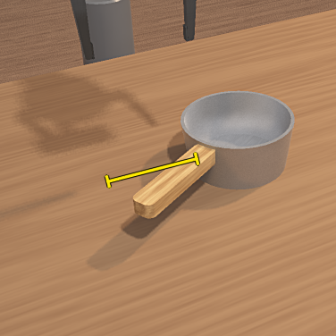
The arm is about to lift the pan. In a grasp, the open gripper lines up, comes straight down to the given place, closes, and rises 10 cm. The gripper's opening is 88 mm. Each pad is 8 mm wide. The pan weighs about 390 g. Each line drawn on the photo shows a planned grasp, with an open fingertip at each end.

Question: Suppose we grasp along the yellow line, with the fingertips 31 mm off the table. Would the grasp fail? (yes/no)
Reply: yes
